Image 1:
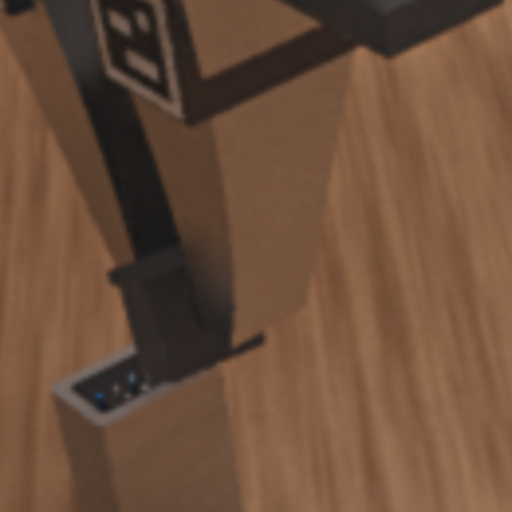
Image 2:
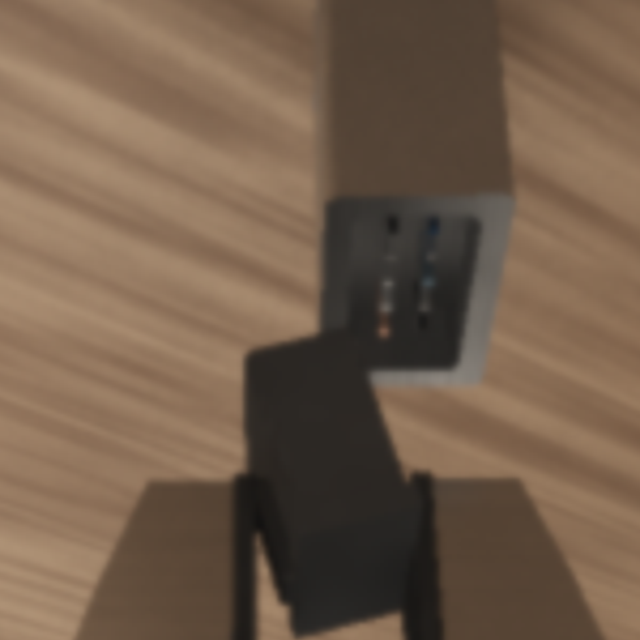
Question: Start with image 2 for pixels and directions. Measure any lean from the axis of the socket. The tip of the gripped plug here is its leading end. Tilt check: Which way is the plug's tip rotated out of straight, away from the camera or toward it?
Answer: The tip is rotated 6° toward the camera.
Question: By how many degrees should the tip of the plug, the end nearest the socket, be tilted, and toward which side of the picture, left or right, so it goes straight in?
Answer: 15° to the right
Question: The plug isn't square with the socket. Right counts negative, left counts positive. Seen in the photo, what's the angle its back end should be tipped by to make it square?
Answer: 15°
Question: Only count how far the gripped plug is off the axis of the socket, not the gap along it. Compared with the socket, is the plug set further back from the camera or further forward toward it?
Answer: Further back
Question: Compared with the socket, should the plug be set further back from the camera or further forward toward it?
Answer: Further forward
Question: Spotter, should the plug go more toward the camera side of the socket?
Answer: Yes
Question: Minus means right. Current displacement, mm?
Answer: 9.0 mm
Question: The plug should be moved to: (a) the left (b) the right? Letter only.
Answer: b
